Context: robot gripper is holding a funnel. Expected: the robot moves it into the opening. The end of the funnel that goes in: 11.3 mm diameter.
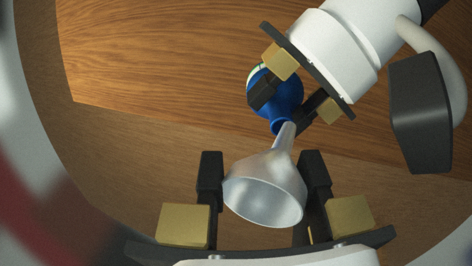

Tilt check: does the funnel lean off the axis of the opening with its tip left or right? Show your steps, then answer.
Tip at [289, 127]
50 mm back along its center line: [265, 190]
If it were straight, that would be at [303, 195]
The difference has a component of 36.5 px left
At about 2.22 px/mm, that's 36.5 / 2.22 = 16.4 mm
Its rear end leans asin(16.4 / 50) = 19° that way, so its tip points right
So: right
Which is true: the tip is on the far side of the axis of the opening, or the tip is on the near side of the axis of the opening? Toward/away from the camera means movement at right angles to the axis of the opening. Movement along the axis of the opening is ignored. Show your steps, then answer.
Tip at [289, 127], opening at [282, 127]
Gap along the axis ≈ 3.7 mm
Pushed straight in, it lands at [288, 123]
Its miss has a component of 2.7 px to the near side
Scale that way ≈ 1.21 px/mm
Offset = 2.7 / 1.21 = 2.2 mm
So: near side
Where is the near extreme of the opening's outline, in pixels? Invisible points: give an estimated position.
[280, 119]
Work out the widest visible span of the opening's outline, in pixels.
21 px
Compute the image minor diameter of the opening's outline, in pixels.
16 px
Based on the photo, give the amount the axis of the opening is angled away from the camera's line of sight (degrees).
38 deg
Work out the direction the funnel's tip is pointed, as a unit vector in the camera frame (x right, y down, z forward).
[0.41, -0.59, 0.70]
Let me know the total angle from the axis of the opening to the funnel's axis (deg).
20 deg
